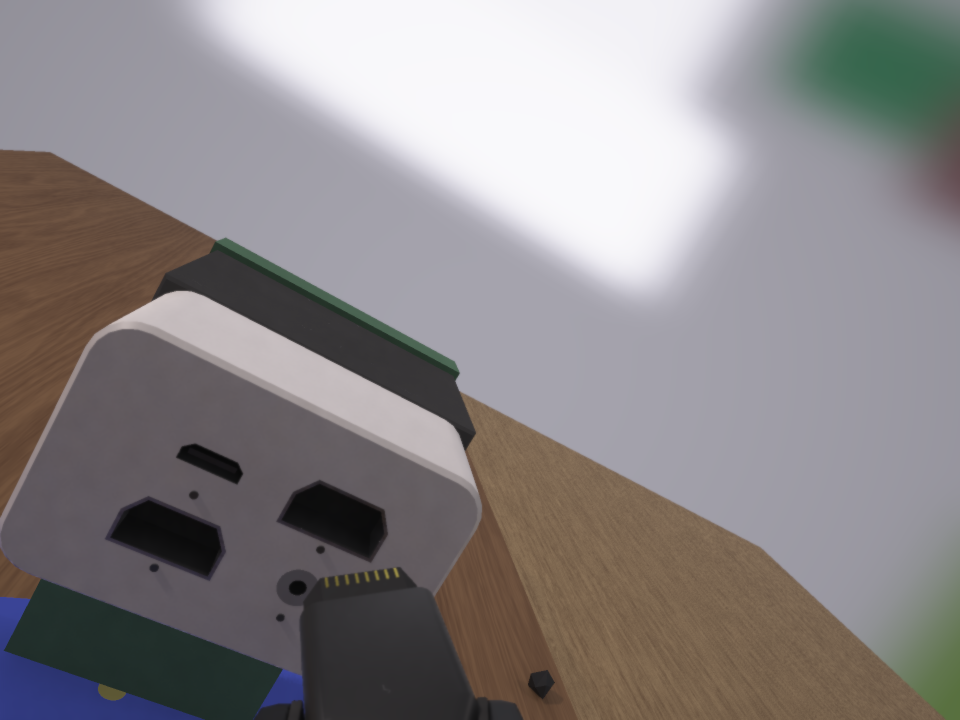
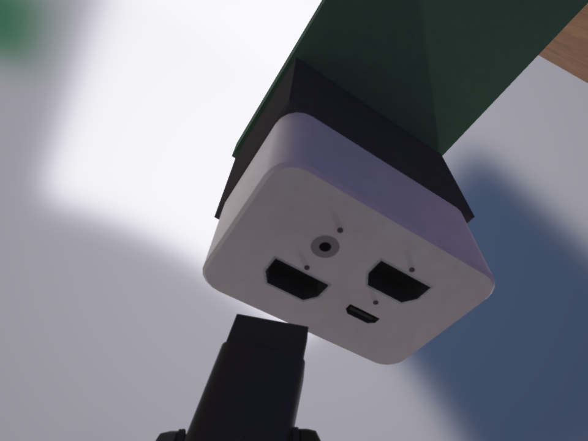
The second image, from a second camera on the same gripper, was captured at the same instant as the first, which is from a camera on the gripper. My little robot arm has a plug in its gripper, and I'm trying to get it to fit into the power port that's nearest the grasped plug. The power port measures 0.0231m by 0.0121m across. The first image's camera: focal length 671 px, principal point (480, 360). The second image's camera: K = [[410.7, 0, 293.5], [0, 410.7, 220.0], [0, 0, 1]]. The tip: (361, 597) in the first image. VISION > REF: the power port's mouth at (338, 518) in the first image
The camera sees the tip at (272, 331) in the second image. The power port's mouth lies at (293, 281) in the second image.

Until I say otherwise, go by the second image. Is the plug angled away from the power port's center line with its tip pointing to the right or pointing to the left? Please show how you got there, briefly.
Tip at (272, 331)
30 mm back along its center line: (245, 424)
If it were straight, that would be at (261, 425)
The difference has a component of 16.5 px to the left
At about 3.9 px/mm, that's 16.5 / 3.9 = 4.2 mm
Its back end leans asin(4.2 / 30) = 8° that way, so its tip points to the right
=> Right

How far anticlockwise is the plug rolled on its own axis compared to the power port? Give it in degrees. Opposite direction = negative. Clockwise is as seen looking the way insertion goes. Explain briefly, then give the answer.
Across its tip, its midline runs from (238, 324) to (307, 337)
Matched to the power port, that would run from (241, 314) to (301, 347)
So it's rolled about 30° anticlockwise
=> +30

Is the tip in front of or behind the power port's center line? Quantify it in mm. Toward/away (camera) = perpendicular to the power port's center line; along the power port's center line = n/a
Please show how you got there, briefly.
The second image: tip at (272, 331), power port at (293, 281)
The first image: tip at (361, 597), power port at (338, 518)
Let g be the gap along the axis, d the offset away from the second image's camera, and s the offset to the right in the second image
s ≈ -5.8 mm
In the second image it looks 15.8 mm out along the axis: 0.7 g + 0.72 d + 0.02 s = 15.8
In the first image it looks 15.0 mm out along the axis: 0.47 g - 0.88 d + 0.08 s = 15.0
Solving: g = 26.3 mm, d = -3.5 mm
=> 3.5 mm in front

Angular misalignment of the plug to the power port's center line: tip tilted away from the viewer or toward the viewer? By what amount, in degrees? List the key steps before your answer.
If it were straight, the plug would be seen about 51° from end-on
It's seen about 54° from end-on
Its back end leans 54 - 51 = 3° away from the viewer, so its tip points toward the viewer
=> 3° toward

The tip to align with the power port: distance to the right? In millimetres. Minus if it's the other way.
+5.8

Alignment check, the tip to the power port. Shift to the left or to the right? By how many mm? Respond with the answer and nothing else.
5.8 mm right

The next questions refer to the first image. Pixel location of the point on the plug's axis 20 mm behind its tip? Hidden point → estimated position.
(375, 661)

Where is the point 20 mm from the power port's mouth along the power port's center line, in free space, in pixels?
(333, 565)

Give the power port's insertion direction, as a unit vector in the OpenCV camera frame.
[-0.15, -0.26, 0.95]

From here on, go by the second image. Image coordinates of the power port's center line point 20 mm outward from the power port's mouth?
(291, 324)

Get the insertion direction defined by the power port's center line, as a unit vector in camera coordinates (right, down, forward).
[0.05, -0.58, 0.81]

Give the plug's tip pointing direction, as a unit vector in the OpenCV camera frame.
[0.19, -0.59, 0.78]

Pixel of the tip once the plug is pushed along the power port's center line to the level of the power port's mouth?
(278, 273)

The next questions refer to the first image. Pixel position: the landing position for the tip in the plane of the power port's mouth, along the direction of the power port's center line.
(363, 531)
